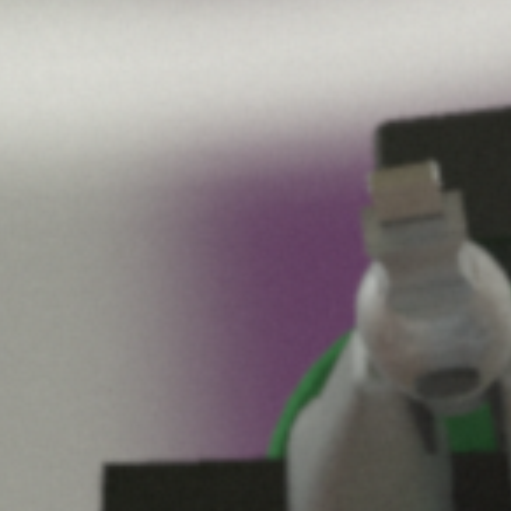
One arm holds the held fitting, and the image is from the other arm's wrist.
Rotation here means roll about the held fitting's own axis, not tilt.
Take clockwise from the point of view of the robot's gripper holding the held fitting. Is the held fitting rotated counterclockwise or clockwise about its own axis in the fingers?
Clockwise

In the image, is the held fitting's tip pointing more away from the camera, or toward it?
Toward
